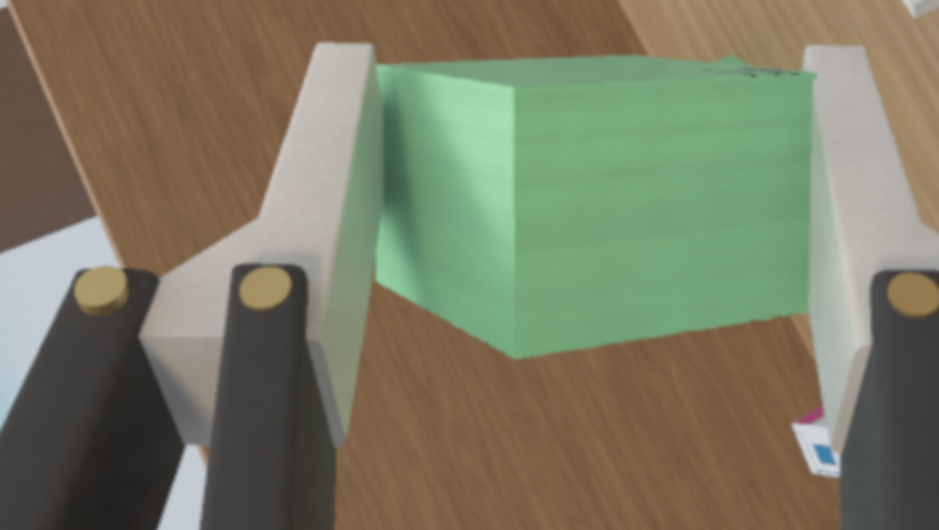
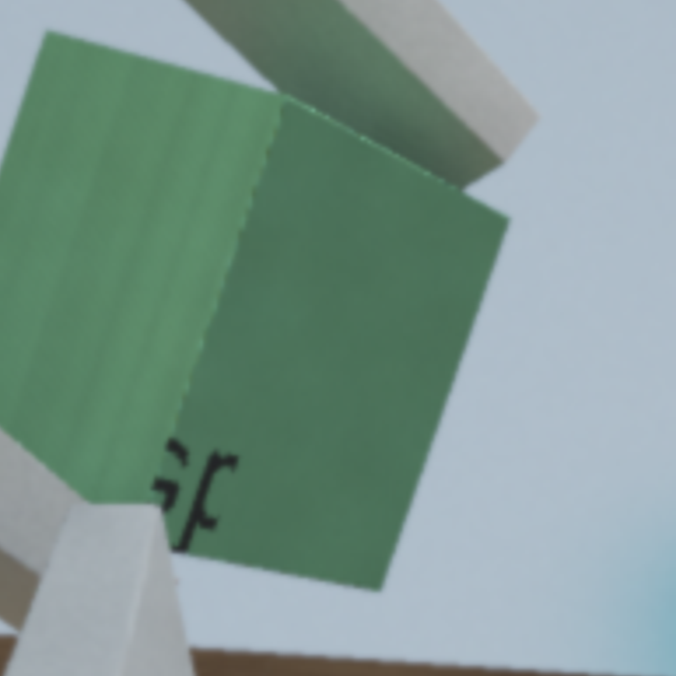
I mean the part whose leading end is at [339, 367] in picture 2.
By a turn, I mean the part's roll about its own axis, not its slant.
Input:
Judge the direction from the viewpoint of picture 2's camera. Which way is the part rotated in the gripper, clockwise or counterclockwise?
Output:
counterclockwise
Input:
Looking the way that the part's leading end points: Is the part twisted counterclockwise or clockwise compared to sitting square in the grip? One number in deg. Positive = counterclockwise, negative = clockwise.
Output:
-30
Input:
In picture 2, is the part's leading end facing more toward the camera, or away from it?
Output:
toward
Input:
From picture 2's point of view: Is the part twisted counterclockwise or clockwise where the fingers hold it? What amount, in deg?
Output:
counterclockwise, 30°
